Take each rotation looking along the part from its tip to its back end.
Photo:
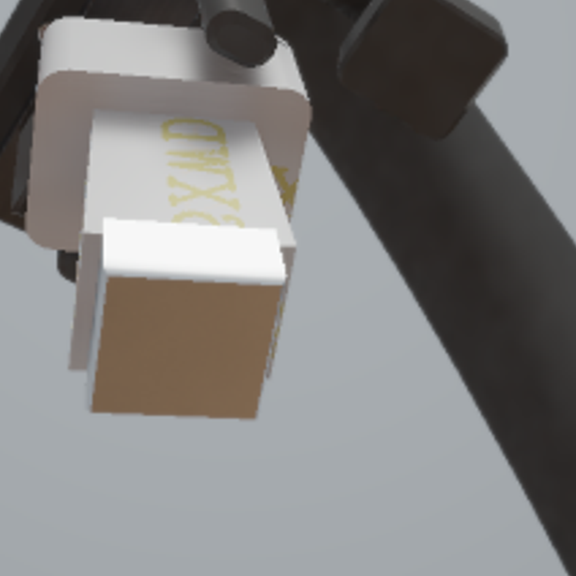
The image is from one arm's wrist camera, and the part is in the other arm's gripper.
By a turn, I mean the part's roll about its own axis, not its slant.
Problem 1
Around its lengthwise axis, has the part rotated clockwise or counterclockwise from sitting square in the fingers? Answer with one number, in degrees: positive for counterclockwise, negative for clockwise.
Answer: 23
